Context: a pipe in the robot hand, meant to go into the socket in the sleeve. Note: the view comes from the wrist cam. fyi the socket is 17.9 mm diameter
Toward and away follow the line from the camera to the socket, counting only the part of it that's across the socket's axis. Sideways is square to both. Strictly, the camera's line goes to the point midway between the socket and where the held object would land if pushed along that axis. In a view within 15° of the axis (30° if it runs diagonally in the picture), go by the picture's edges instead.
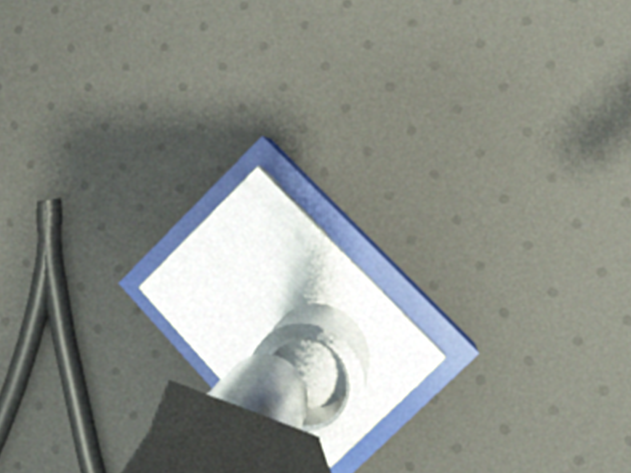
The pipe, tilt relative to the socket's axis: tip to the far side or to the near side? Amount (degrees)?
0°
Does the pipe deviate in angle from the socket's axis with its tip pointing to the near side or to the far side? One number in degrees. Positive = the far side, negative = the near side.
0
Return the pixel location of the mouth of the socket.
[304, 383]
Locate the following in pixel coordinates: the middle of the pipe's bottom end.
[265, 397]
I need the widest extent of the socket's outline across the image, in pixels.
88
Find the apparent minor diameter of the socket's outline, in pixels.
81
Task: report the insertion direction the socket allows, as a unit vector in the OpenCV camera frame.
[0.24, 0.09, 0.97]
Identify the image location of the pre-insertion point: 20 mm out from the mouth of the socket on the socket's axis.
[291, 408]
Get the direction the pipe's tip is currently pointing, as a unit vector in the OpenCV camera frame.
[0.24, 0.09, 0.97]
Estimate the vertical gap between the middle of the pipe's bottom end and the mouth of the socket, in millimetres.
20.1
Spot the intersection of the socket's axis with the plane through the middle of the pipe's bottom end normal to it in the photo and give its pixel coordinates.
[291, 408]
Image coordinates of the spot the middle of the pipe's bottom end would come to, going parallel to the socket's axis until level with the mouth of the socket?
[280, 374]
